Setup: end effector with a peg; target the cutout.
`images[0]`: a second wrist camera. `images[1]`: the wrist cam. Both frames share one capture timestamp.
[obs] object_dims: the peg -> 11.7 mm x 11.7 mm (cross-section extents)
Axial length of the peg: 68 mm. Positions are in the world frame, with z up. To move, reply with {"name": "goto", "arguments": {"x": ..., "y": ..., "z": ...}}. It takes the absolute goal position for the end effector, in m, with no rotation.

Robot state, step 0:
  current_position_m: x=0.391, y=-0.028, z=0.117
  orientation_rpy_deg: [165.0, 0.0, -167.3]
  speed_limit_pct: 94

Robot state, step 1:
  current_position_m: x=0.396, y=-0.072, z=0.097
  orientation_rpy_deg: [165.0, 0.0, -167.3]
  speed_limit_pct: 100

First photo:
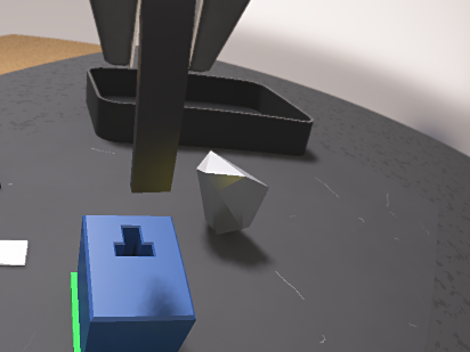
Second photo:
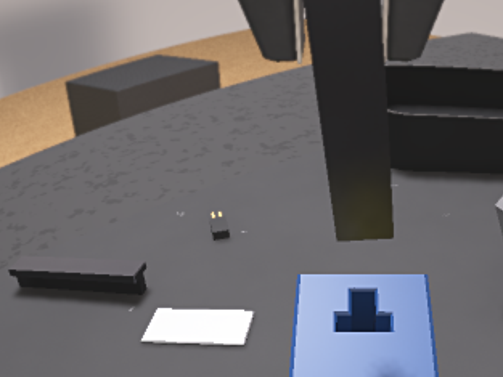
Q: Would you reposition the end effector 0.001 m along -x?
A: {"name": "goto", "arguments": {"x": 0.395, "y": -0.072, "z": 0.097}}
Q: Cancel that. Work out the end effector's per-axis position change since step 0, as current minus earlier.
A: x=0.005, y=-0.044, z=-0.020
